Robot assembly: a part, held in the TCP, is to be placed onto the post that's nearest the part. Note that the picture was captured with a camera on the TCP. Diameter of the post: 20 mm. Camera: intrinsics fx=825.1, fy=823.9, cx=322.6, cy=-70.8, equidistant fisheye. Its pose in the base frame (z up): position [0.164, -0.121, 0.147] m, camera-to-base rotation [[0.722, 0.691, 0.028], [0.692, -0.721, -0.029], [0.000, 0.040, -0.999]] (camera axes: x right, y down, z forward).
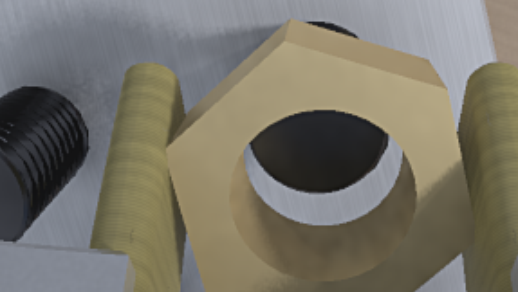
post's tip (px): (317, 129)
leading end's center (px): (323, 153)
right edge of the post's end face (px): (384, 129)
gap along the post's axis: 3.6 mm
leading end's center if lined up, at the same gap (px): (317, 136)
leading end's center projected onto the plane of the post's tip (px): (323, 145)
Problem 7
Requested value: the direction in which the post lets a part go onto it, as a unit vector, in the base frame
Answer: [0.00, 0.00, -1.00]
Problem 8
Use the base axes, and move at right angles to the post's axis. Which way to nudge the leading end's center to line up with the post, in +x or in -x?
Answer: -x
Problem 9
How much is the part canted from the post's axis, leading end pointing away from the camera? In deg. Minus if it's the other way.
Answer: 0
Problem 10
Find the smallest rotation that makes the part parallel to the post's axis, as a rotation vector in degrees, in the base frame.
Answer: [0, 0, 0]
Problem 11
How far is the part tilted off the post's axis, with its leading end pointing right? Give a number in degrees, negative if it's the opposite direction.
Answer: 0
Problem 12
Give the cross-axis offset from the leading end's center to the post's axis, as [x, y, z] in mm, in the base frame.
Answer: [-2.1, 1.1, 0.0]
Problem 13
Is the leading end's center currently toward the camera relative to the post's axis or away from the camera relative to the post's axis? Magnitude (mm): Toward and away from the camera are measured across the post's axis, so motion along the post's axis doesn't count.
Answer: away, 2.2 mm
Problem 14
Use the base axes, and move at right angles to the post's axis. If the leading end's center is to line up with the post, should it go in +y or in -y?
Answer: +y
